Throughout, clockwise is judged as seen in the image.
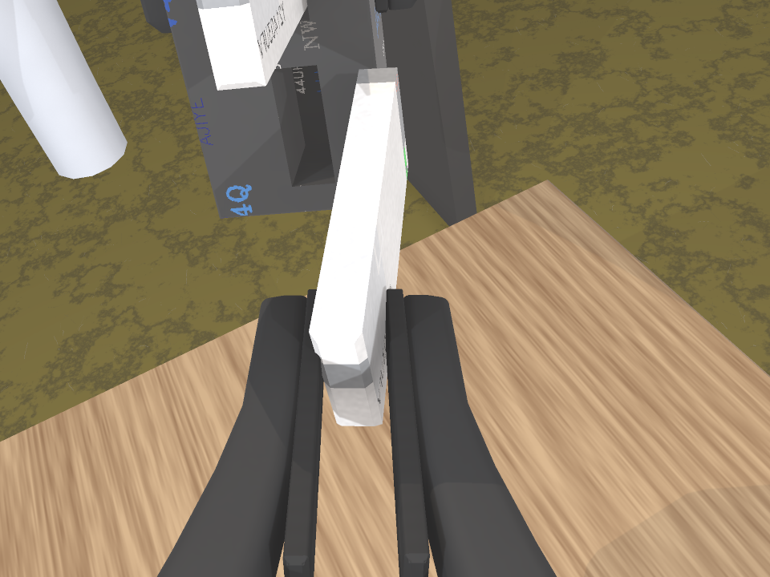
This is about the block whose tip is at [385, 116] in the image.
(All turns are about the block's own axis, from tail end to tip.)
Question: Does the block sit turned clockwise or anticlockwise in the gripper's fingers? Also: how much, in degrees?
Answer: Anticlockwise, 8 degrees
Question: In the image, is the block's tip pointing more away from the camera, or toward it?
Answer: Away
